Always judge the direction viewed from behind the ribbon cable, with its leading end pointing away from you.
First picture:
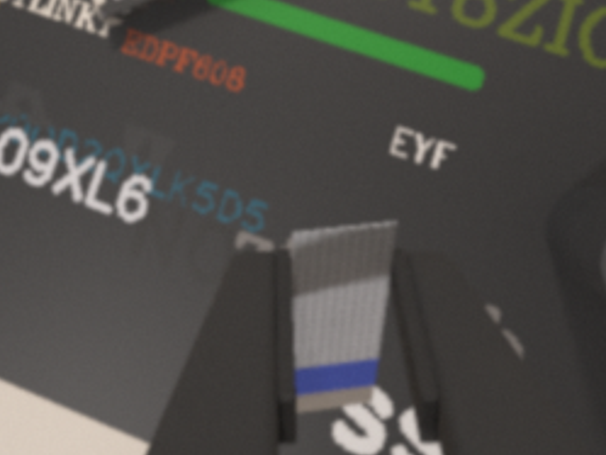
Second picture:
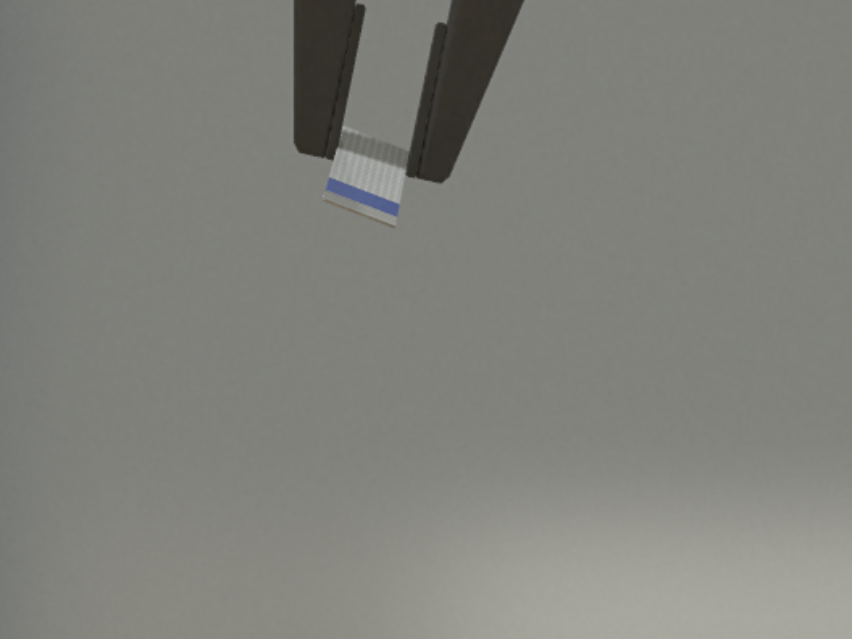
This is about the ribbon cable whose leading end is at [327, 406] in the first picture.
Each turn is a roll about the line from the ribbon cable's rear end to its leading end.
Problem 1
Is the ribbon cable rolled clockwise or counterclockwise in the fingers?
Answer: counterclockwise
